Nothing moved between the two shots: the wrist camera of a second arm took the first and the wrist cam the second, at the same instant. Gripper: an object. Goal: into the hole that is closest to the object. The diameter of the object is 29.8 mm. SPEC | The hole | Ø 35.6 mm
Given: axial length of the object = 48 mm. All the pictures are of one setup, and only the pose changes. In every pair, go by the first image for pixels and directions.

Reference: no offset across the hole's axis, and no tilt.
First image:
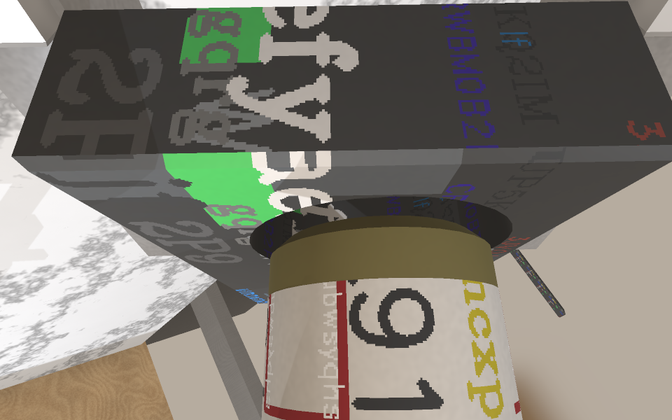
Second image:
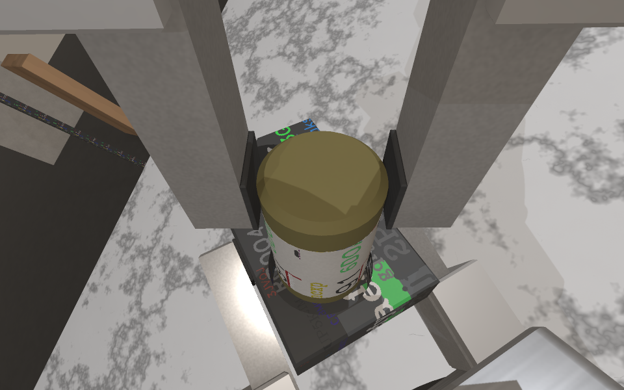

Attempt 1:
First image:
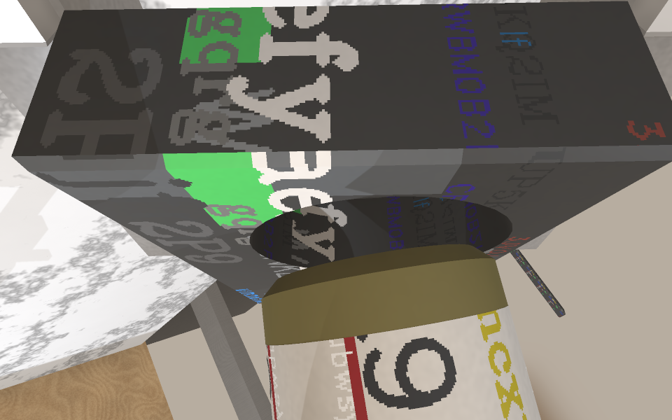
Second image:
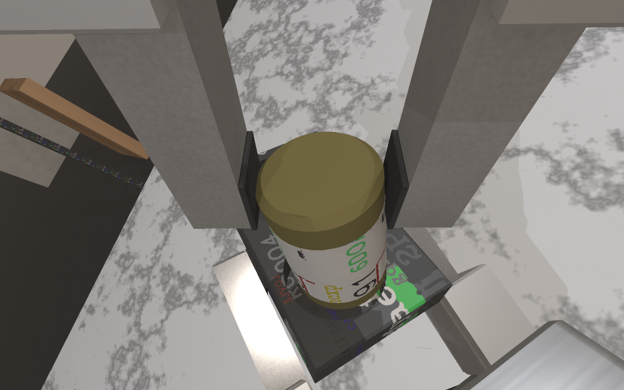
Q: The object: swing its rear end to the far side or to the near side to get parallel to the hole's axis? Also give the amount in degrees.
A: 6° to the near side

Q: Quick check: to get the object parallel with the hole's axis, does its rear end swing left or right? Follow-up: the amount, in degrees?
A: 7° left

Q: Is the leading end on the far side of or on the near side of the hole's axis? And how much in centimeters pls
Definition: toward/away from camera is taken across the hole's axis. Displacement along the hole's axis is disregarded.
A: 0.24 cm to the near side
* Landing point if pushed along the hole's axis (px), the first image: [371, 241]

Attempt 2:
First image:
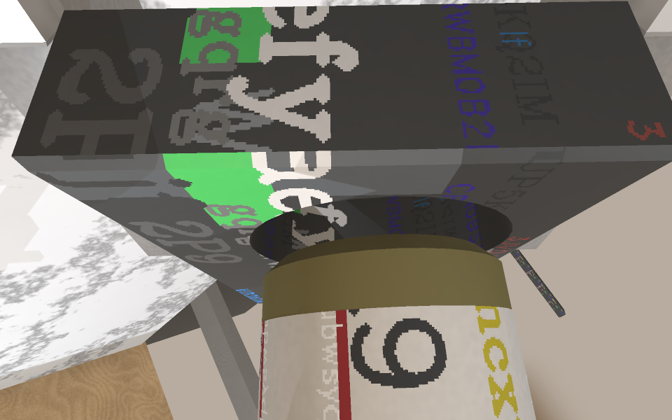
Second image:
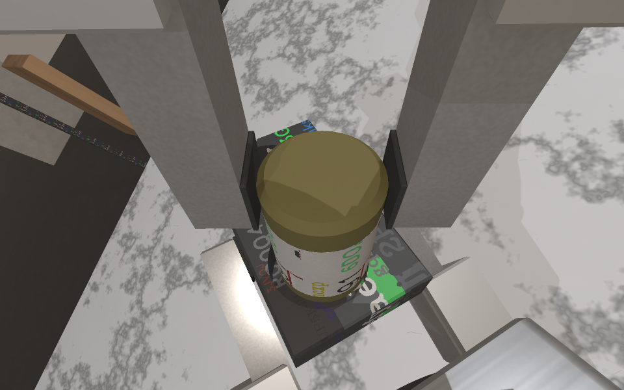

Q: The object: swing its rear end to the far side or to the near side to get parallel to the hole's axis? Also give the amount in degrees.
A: 0°

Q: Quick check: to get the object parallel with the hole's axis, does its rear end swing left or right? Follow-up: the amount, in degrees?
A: 1° left

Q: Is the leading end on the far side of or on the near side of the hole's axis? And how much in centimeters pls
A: 0.27 cm to the near side
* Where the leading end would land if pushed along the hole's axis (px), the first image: [376, 240]
